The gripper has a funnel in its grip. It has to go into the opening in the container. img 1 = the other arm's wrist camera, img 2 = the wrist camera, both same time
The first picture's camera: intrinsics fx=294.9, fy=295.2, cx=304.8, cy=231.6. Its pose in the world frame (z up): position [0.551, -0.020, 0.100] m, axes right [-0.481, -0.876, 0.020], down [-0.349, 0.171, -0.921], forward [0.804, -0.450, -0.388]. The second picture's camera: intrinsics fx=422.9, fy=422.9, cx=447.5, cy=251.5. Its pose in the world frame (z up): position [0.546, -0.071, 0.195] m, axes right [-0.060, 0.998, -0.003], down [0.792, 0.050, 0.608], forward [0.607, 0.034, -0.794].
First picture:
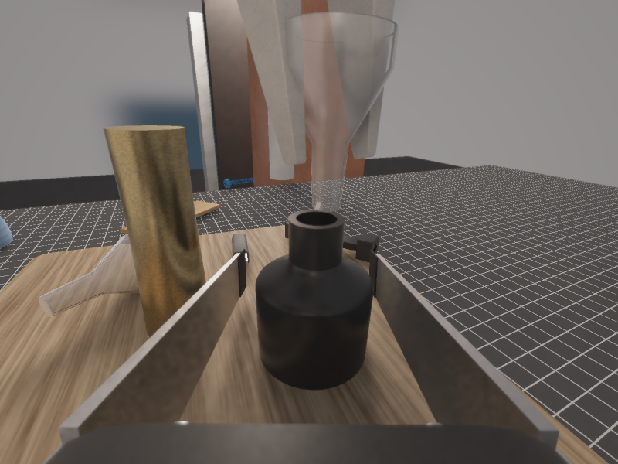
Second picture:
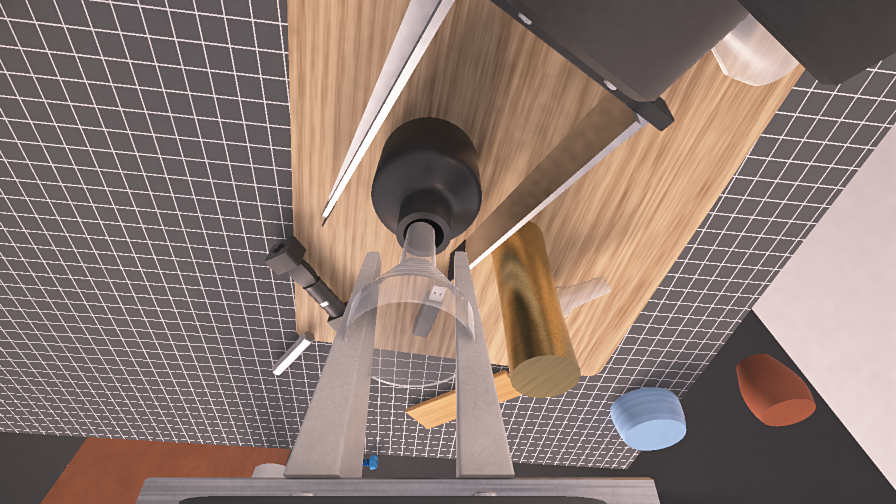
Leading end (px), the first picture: (326, 207)
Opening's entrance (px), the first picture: (316, 218)
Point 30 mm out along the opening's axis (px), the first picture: (319, 135)
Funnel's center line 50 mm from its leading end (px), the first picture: (335, 44)
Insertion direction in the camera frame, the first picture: [-0.02, 0.92, 0.39]
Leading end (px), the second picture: (421, 233)
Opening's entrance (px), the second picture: (423, 235)
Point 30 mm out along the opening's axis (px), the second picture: (419, 288)
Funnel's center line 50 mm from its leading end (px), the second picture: (410, 337)
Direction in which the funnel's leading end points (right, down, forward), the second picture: [0.01, -0.61, 0.80]
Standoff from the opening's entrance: 5.8 mm
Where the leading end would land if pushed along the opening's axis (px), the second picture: (421, 224)
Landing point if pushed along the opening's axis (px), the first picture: (325, 222)
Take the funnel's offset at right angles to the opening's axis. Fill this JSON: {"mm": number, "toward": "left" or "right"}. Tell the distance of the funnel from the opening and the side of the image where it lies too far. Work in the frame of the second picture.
{"mm": 1.0, "toward": "left"}
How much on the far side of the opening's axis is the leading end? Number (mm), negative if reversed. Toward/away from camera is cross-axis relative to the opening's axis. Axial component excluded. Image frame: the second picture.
-5.0
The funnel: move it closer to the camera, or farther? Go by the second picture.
Farther
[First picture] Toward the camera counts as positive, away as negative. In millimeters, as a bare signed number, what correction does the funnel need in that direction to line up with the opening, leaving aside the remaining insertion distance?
-3.8
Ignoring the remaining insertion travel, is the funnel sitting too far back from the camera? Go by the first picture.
No.
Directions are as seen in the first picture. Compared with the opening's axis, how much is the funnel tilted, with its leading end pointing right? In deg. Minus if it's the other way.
0
